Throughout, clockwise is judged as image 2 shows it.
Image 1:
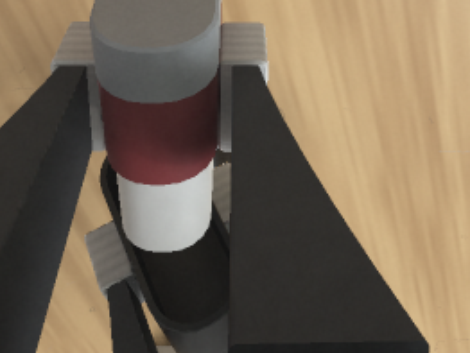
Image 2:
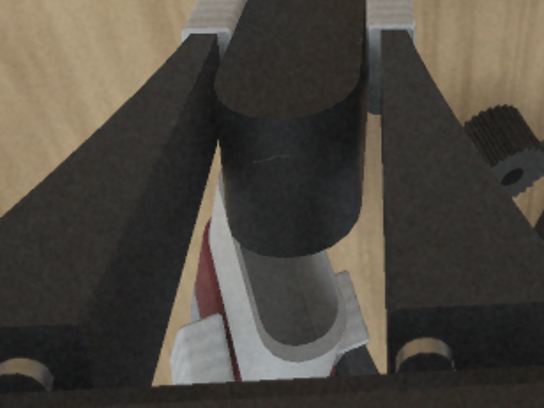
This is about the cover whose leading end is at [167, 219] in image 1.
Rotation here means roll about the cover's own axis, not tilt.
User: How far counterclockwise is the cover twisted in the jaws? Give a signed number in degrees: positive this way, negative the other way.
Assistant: -2
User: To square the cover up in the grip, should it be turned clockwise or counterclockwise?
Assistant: Counterclockwise
